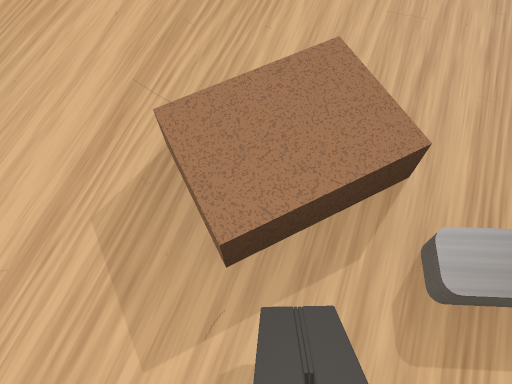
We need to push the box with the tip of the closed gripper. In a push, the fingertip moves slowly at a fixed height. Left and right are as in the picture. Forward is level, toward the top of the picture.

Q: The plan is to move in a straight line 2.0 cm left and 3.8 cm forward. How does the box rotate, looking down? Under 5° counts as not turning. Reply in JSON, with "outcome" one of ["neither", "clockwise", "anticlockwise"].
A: {"outcome": "clockwise"}

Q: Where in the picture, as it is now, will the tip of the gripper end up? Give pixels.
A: [231, 200]

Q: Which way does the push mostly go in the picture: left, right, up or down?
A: up

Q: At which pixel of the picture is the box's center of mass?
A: [286, 144]

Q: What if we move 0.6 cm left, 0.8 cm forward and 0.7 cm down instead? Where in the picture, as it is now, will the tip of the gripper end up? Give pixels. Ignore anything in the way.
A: [275, 295]

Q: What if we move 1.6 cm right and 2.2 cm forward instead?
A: [347, 244]
